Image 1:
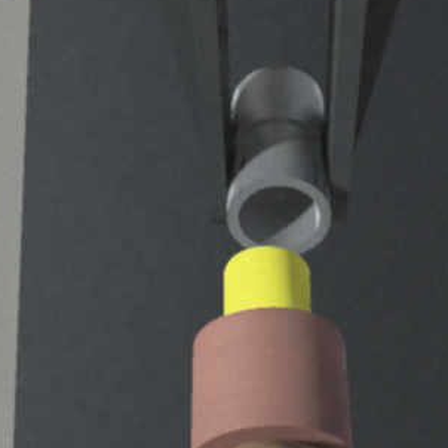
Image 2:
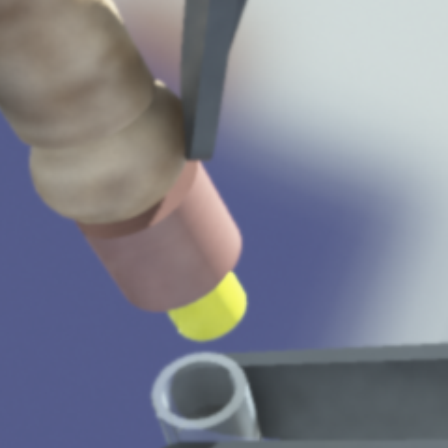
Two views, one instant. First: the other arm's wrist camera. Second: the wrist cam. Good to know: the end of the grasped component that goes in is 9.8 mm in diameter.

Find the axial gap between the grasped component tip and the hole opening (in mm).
15.0

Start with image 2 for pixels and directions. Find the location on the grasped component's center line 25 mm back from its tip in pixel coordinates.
[131, 182]

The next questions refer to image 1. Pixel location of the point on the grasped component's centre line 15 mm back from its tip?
[270, 383]

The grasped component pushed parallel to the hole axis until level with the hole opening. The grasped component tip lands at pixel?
[267, 190]

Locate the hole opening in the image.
[279, 218]

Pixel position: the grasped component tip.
[266, 270]

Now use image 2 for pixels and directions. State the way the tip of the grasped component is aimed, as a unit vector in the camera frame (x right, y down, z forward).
[0.46, 0.65, 0.61]

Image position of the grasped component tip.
[211, 313]

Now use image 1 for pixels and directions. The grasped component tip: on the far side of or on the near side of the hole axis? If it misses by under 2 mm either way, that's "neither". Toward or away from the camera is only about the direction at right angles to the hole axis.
near side

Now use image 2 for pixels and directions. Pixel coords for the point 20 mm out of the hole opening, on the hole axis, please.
[168, 296]

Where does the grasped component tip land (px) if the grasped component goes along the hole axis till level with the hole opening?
[232, 382]

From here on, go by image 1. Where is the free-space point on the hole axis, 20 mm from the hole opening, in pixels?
[280, 328]

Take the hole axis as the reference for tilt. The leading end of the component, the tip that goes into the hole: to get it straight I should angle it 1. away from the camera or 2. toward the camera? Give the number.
1

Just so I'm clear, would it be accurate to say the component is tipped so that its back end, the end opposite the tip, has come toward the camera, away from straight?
No

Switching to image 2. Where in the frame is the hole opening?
[198, 389]
